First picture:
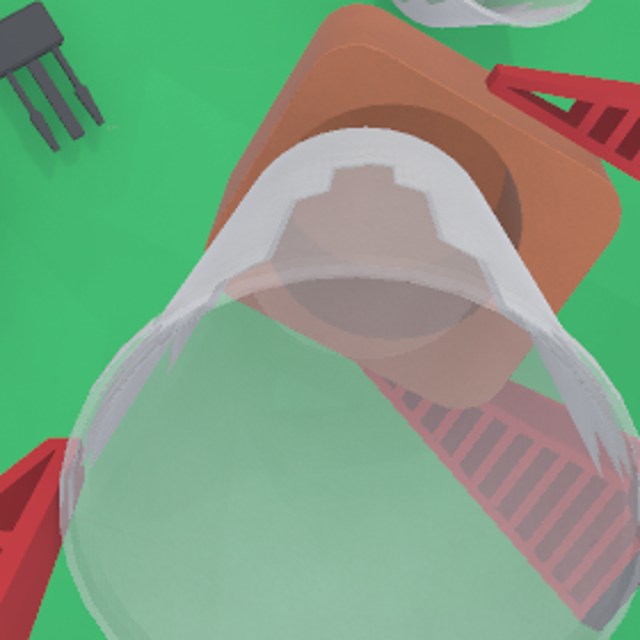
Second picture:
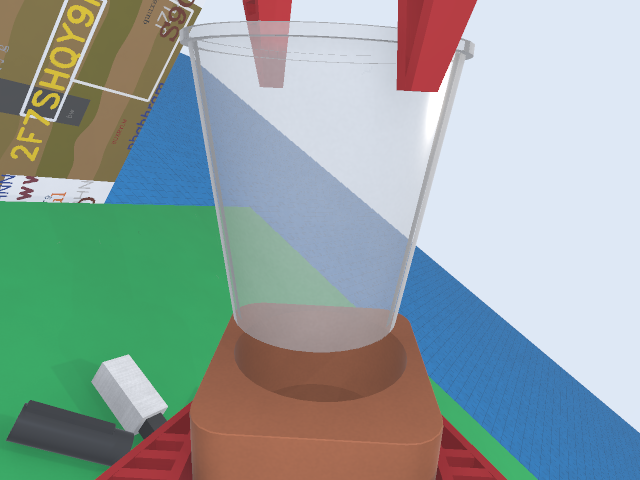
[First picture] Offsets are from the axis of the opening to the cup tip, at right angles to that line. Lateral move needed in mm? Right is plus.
4 mm
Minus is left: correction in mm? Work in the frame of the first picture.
4 mm
